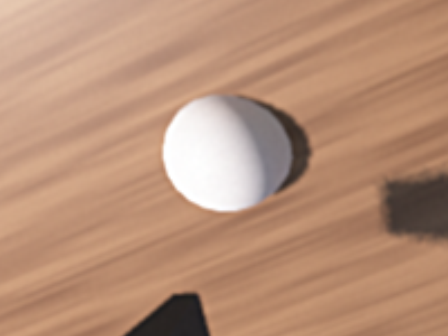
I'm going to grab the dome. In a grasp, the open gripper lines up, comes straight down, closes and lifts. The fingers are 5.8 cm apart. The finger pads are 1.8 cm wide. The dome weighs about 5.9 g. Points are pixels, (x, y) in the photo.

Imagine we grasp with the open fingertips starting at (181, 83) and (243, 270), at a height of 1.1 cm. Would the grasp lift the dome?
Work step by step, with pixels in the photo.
Way in: clear.
The fingers overlap it by 0.5 cm from their tips.
They meet a corner or a slope.
That's too steep for friction to hold.
Answer: No
